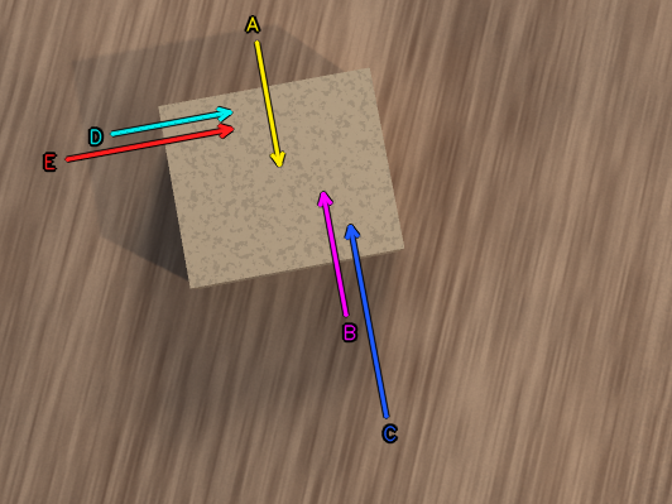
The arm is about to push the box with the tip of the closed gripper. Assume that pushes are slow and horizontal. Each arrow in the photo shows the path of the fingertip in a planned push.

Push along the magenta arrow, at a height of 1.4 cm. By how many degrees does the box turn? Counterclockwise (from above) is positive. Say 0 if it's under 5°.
19
